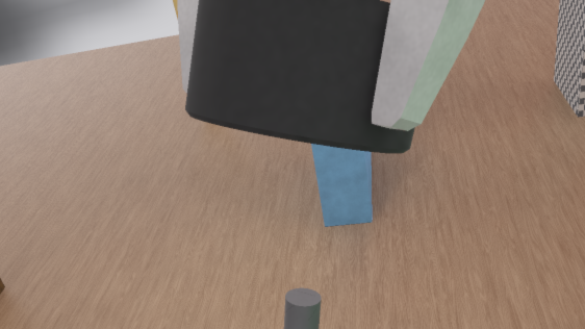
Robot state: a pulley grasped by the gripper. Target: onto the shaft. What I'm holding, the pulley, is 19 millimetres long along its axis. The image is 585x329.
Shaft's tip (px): (303, 297)
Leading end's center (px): (296, 132)
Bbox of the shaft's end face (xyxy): [285, 288, 321, 306]
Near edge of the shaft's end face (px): (302, 306)
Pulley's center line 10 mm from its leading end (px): (307, 68)
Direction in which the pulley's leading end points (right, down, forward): [-0.16, 0.94, 0.29]
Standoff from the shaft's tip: 32 mm
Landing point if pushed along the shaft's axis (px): (288, 300)
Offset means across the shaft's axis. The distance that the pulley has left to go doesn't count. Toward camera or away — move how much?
2 mm away from the camera.
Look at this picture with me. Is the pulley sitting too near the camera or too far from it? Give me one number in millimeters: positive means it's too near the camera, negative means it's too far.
+2 mm
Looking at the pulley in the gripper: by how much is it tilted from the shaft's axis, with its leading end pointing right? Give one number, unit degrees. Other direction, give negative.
-7
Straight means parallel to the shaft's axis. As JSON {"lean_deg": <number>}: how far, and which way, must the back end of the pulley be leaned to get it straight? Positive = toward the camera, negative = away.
{"lean_deg": 12}
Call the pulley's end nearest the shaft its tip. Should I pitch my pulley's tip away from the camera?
Yes.
